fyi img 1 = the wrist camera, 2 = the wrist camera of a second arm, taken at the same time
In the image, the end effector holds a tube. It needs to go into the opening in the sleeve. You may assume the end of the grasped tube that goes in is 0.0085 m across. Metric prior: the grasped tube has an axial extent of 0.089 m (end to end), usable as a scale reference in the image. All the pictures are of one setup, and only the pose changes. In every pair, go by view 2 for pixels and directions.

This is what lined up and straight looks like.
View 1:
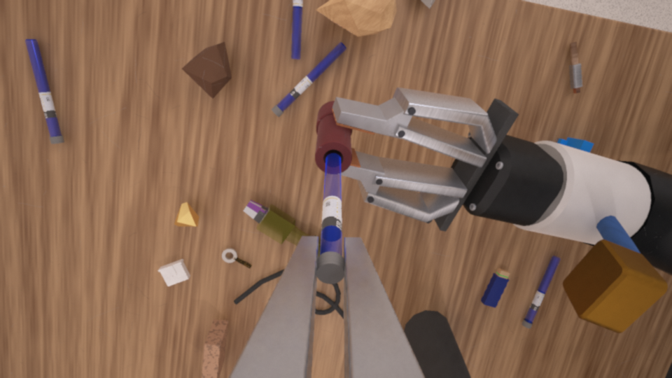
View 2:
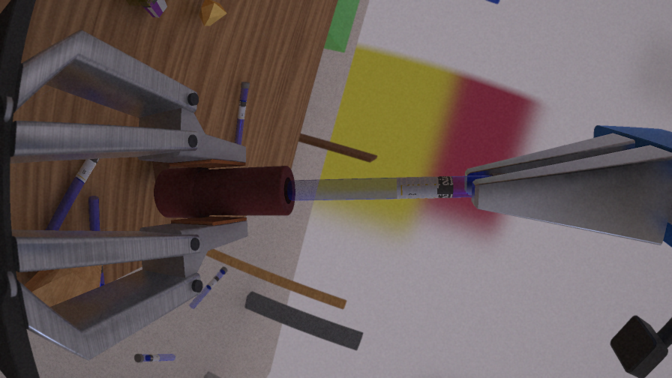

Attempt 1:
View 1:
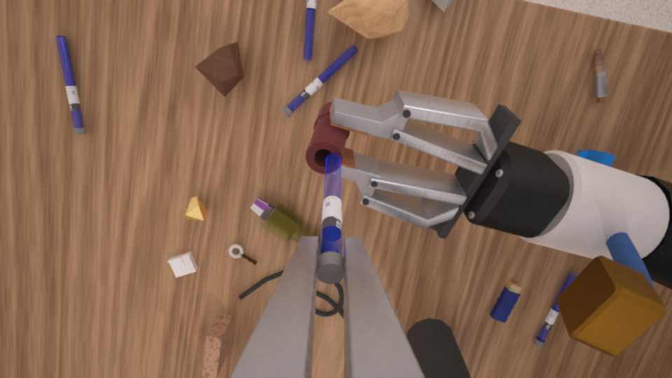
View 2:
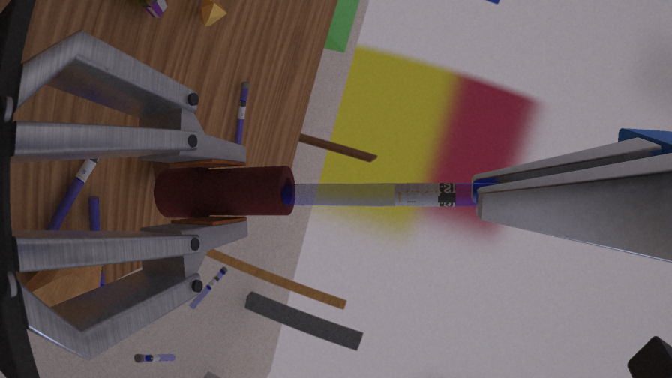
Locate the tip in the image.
(285, 194)

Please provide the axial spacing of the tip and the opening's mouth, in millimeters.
0.5 mm

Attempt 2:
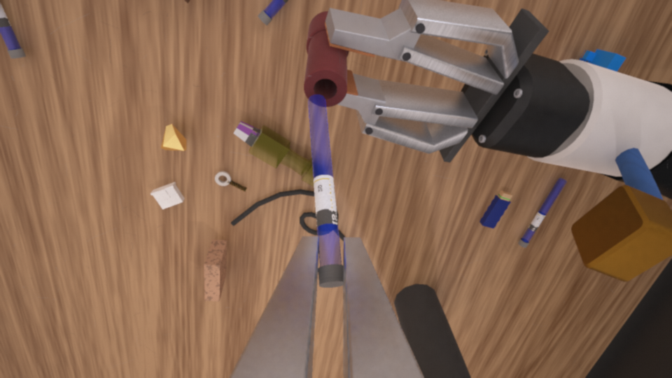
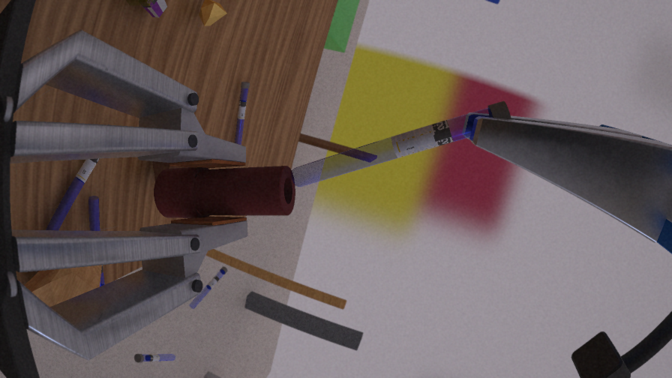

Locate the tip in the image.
(295, 177)

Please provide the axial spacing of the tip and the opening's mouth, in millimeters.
2.6 mm

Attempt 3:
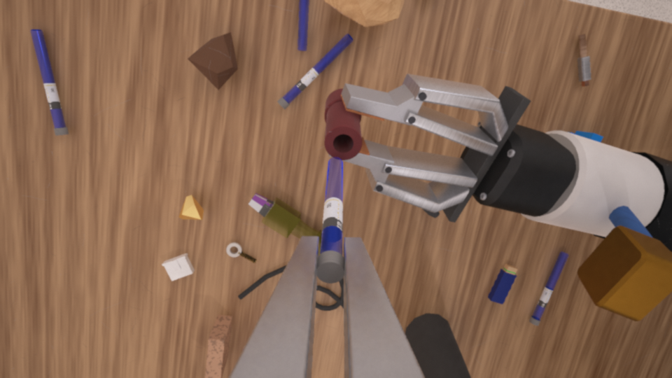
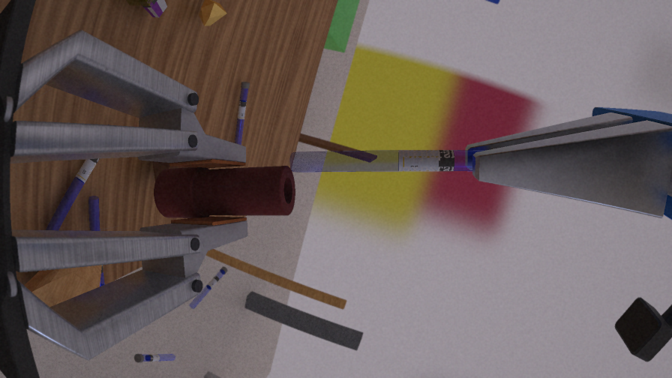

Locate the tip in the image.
(292, 162)

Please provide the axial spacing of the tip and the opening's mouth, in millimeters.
1.9 mm

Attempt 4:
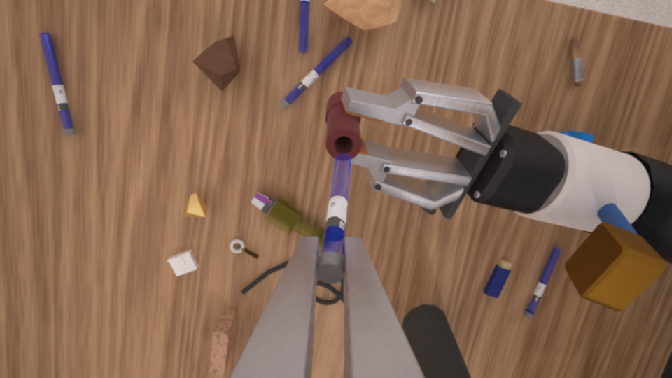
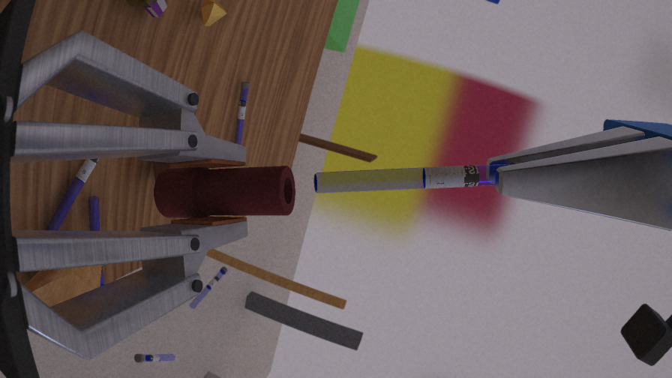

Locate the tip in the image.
(315, 183)

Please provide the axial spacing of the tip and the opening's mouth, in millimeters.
12.0 mm

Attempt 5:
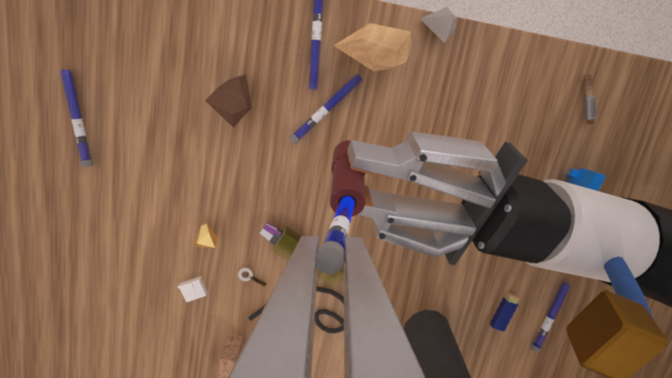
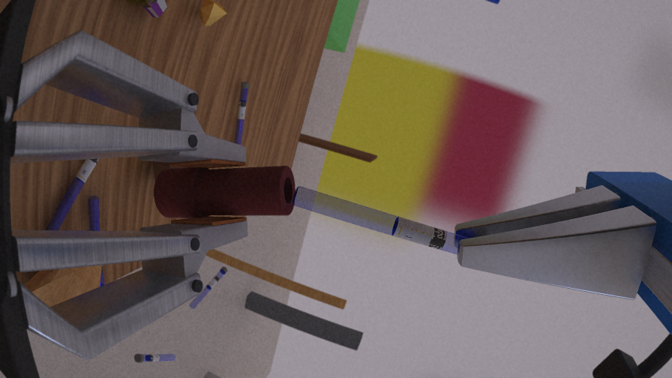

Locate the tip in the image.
(295, 195)

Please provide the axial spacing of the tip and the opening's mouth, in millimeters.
2.8 mm
